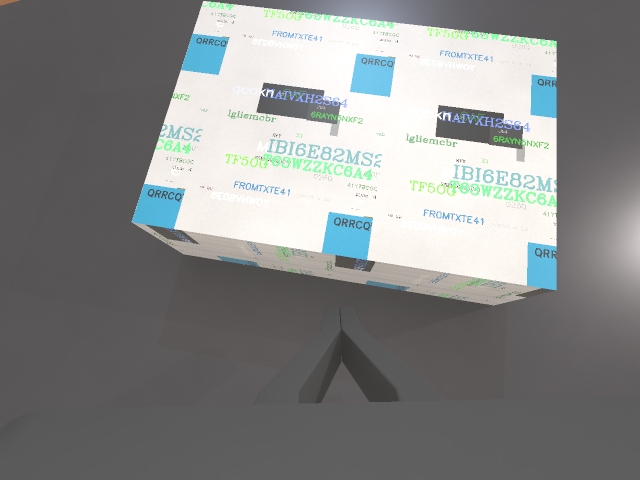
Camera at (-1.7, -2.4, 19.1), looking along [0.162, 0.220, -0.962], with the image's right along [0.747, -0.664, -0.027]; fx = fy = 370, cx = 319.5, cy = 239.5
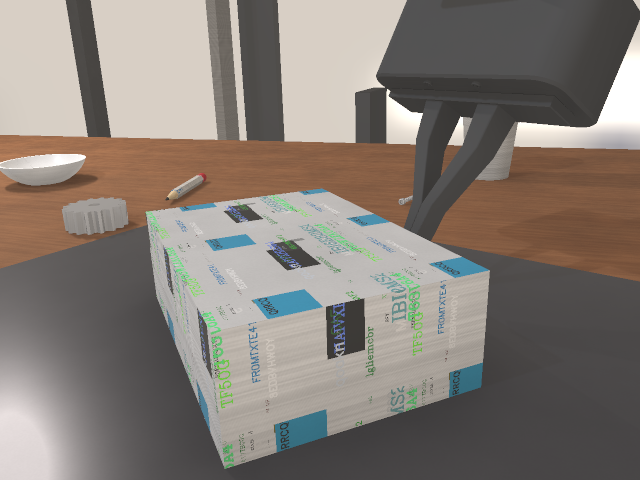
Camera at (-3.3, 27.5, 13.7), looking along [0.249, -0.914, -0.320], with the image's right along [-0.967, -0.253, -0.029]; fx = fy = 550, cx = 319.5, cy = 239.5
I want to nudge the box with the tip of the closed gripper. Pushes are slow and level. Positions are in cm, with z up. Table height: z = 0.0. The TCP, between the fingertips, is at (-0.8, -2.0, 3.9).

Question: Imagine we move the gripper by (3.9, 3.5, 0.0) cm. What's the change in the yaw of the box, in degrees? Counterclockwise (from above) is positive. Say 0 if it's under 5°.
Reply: 0
